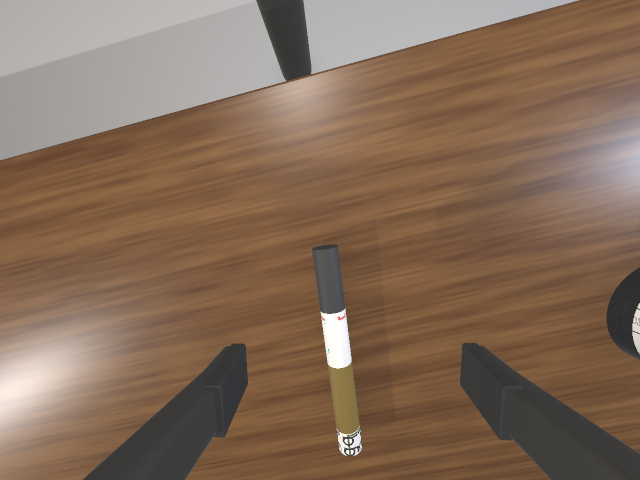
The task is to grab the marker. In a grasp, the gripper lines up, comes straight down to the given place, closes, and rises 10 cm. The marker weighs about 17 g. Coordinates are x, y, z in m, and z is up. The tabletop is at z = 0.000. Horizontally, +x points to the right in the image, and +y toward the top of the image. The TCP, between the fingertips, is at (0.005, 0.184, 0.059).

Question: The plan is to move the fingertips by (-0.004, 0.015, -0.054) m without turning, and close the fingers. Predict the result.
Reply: It's held firmly, and lifts cleanly.

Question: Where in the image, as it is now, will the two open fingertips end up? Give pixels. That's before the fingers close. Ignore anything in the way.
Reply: (265, 293) and (414, 291)

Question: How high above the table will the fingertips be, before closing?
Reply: 0.005 m
